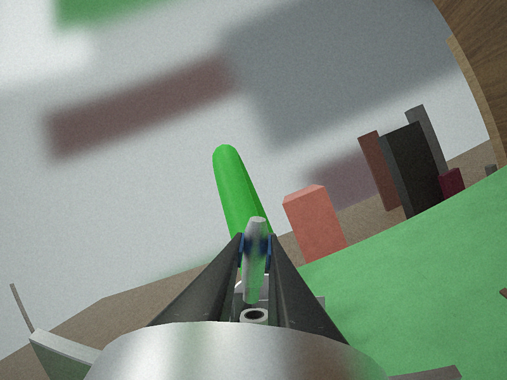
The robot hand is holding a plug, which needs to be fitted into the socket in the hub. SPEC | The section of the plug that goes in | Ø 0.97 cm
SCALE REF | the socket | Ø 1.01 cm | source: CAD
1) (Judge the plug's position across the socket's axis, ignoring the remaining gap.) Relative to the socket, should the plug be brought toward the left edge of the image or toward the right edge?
It should be brought toward the right edge.
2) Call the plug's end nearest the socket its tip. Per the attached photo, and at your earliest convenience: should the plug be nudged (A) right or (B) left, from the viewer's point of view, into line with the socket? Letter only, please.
A
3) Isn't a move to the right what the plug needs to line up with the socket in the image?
Yes
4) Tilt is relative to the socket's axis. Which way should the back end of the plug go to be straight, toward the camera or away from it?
Away from the camera, by 13°.
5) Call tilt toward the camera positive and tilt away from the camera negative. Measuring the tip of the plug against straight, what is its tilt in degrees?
-13°
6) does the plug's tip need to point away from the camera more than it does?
no
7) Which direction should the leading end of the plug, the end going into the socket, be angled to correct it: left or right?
right
